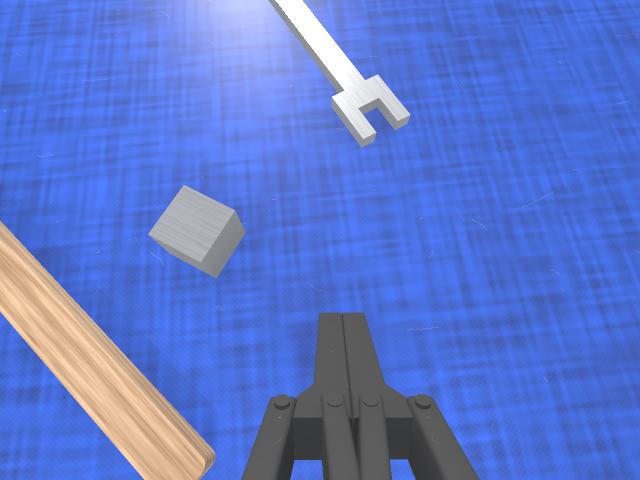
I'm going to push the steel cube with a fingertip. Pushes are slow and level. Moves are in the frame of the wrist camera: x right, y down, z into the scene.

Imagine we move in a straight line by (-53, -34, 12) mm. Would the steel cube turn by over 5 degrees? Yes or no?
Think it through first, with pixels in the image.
The push goes from (341, 329) to (221, 247).
In the image, it goes mostly left.
The center of mass is at (200, 233). Projected to the push's height, it's at (203, 237).
The push's line passes through the center of mass.
Pushing left, through the center of mass, slides it with almost no turn.
Answer: No

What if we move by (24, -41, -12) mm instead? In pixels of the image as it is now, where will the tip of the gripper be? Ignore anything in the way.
(406, 230)

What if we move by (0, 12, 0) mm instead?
(341, 359)

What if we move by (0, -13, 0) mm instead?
(341, 299)
